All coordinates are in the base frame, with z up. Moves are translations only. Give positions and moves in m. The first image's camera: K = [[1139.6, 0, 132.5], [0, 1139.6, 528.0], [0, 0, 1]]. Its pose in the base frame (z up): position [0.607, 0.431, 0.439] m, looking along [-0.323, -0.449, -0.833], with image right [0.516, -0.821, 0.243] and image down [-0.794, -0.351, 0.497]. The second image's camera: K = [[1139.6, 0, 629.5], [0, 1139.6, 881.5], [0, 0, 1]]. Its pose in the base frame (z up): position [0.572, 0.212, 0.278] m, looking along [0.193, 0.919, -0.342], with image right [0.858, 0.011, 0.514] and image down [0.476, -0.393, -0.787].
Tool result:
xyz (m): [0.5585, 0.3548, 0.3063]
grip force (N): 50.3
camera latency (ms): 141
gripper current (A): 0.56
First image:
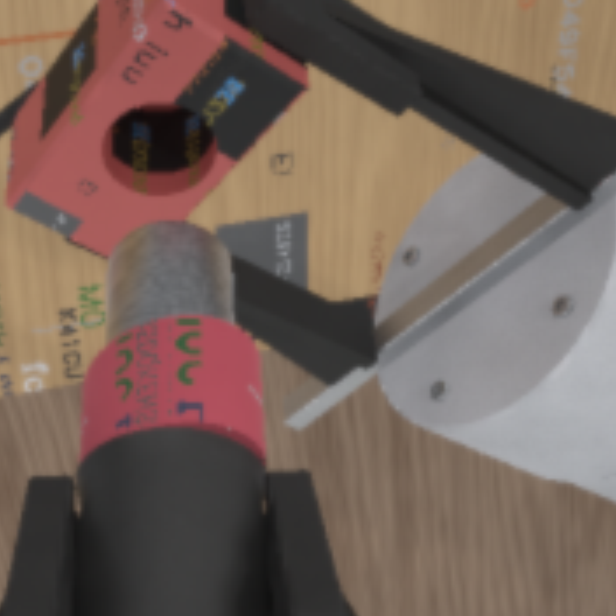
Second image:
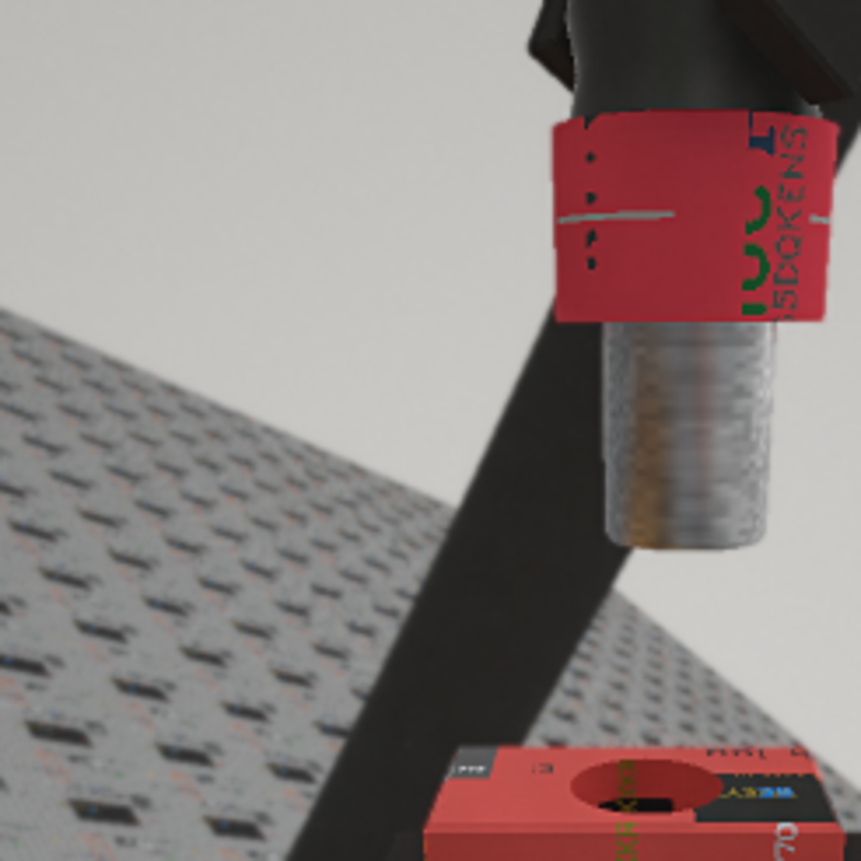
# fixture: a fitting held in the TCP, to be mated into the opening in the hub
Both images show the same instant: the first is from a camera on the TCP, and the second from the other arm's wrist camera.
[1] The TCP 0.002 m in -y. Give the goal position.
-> [0.5585, 0.3528, 0.3063]
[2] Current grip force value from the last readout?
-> 50.3 N
